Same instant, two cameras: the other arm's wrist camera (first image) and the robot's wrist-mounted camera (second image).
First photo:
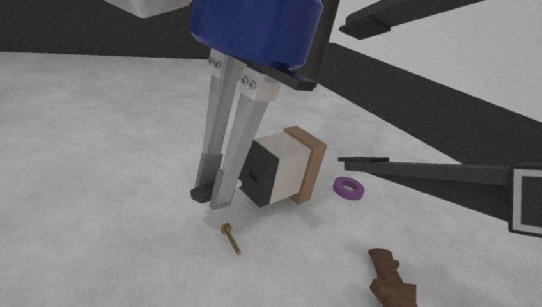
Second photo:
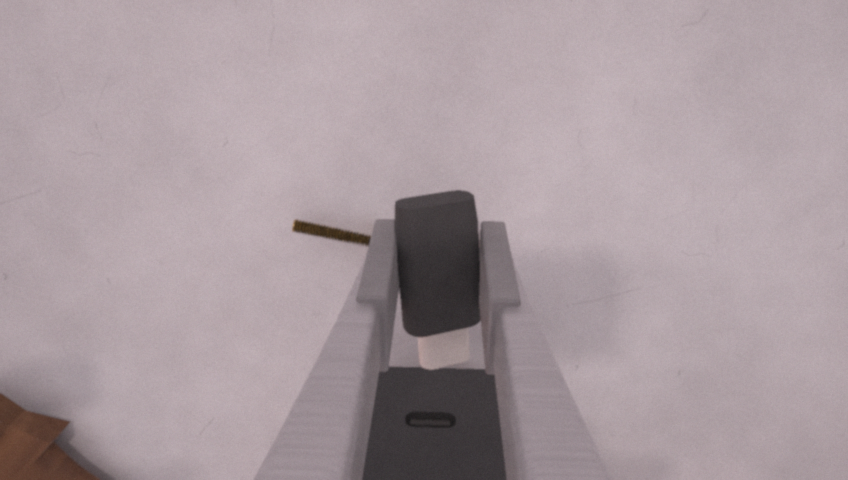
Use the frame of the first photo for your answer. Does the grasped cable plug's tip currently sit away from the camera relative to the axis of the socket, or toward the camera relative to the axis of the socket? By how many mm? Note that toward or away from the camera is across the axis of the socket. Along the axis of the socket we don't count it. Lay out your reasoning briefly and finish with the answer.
The first photo: tip at [237, 182], socket at [253, 176]
The second photo: tip at [444, 360], socket at [430, 419]
Let g be the gap along the axis, d the offset away from the first photo's camera, and s the offset downward in the first photo
s ≈ 0.1 mm
In the first photo it looks 14.7 mm out along the axis: 0.83 g + 0.56 d = 14.7
In the second photo it looks 3.1 mm across the axis (right is positive): 0.73 d - 0.69 s = 3.1
Solving: g = 14.8 mm, d = 4.3 mm
=> Away, 4.3 mm
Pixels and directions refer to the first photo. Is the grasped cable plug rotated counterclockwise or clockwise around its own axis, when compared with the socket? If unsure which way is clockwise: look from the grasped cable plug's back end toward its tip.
Counterclockwise
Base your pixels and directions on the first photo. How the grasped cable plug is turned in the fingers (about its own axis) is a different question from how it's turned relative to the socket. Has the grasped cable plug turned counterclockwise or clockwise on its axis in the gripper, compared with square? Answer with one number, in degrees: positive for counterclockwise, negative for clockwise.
19
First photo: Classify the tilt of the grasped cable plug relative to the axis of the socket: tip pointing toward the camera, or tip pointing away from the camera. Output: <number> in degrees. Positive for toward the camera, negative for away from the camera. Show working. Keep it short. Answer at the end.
Tip at [237, 182]
30 mm back along its center line: [208, 192]
If it were straight, that would be at [206, 191]
The difference has a component of 1.4 px toward the camera
At about 0.54 px/mm, that's 1.4 / 0.54 = 2.6 mm
Its back end leans asin(2.6 / 30) = 5° that way, so its tip points away from the camera
=> -5
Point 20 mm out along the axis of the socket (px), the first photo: [234, 182]
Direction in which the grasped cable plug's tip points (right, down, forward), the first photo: [0.69, -0.21, 0.69]
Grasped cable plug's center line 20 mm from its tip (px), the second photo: [440, 285]
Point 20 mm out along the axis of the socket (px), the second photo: [431, 346]
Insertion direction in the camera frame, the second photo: [-0.01, 0.95, 0.32]
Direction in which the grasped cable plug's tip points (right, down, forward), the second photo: [0.07, 0.93, 0.36]
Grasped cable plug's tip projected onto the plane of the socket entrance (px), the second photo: [443, 412]
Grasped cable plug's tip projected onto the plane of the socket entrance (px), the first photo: [250, 177]
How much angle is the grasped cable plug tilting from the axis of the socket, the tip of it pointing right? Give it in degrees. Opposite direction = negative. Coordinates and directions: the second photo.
5
